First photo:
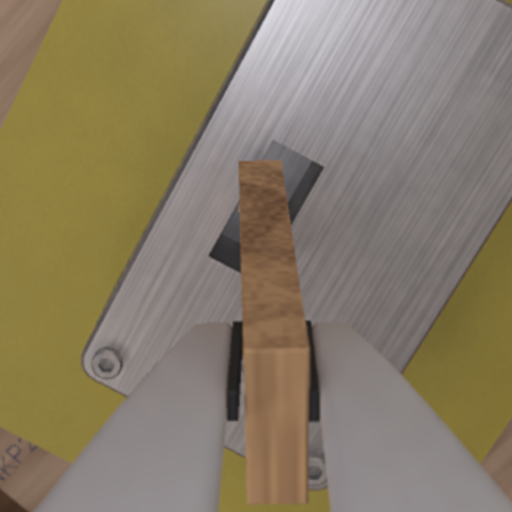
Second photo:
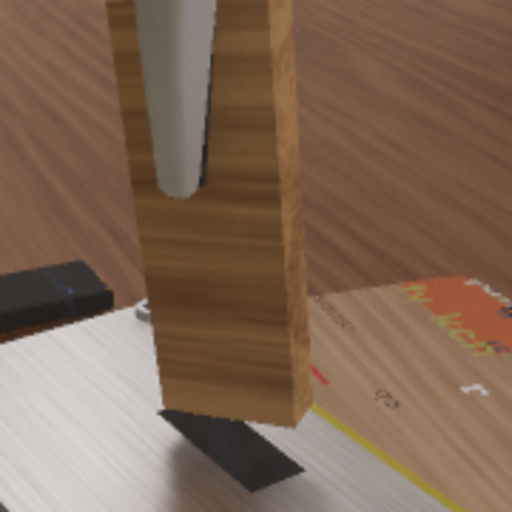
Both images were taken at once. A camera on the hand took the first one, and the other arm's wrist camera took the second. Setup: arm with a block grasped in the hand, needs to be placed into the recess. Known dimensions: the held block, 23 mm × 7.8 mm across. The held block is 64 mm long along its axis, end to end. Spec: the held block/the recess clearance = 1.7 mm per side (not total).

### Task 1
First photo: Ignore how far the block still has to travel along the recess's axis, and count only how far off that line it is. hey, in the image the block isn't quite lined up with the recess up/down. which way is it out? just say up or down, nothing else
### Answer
up
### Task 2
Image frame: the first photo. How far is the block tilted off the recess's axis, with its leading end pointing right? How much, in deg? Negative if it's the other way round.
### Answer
-2
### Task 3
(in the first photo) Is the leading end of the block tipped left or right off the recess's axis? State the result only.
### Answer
Left
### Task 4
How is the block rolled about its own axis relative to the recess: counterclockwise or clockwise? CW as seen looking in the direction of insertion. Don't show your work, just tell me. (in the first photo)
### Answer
Counterclockwise
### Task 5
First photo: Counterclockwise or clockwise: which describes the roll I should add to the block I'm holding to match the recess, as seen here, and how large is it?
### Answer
Clockwise, 29°.
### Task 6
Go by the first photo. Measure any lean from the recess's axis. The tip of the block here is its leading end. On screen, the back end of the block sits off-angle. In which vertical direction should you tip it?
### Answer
Up
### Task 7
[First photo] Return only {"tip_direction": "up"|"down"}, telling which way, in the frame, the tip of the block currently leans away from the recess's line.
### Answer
{"tip_direction": "up"}
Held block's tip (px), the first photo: [260, 217]
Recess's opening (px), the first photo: [265, 212]
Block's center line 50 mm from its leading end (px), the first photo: [272, 366]
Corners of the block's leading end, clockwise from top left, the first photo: [238, 160], [281, 159], [281, 271], [240, 272]
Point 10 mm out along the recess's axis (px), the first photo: [265, 226]
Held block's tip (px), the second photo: [237, 407]
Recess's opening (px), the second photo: [228, 440]
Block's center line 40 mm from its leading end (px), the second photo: [213, 168]
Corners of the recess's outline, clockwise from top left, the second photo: [155, 412], [208, 393], [306, 470], [251, 493]
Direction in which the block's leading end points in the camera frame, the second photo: [0.14, 0.84, 0.53]
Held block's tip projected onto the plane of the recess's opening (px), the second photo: [234, 438]
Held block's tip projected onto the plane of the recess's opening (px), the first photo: [260, 208]
